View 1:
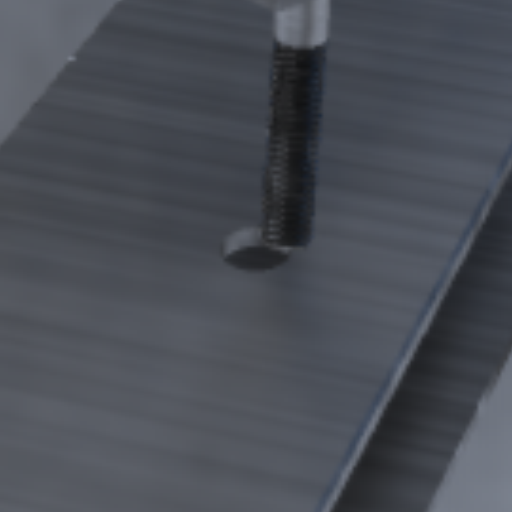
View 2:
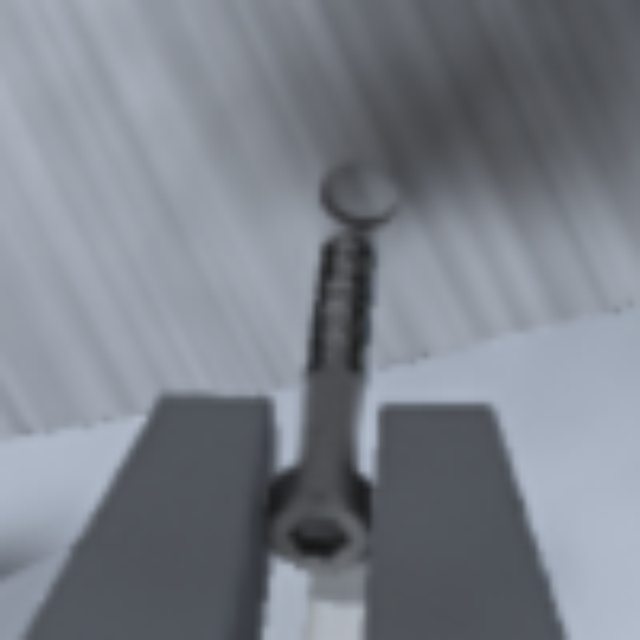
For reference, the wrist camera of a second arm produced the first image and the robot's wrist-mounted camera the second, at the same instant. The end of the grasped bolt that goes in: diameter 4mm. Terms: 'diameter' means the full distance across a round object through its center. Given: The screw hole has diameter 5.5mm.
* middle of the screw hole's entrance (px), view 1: [256, 249]
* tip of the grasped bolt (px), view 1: [285, 238]
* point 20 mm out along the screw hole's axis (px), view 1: [249, 25]
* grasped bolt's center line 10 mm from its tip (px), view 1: [294, 121]
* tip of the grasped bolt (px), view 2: [348, 254]
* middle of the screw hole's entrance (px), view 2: [358, 196]
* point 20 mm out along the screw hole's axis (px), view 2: [302, 349]
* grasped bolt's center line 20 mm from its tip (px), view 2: [331, 416]
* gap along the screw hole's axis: 2.7 mm
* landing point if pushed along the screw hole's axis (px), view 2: [355, 235]
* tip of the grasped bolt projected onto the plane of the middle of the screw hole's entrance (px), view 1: [286, 267]
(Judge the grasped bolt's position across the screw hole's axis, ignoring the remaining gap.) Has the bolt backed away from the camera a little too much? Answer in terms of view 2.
Yes
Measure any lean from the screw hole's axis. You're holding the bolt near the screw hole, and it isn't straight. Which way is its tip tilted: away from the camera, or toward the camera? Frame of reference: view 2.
away
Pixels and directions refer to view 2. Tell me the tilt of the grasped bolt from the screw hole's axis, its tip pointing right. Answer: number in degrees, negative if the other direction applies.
-7
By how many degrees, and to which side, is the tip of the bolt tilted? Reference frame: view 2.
7° to the left
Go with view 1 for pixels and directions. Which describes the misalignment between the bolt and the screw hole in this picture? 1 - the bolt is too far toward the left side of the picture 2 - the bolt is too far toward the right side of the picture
2
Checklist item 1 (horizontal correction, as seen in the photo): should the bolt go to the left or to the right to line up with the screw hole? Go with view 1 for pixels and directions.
Left
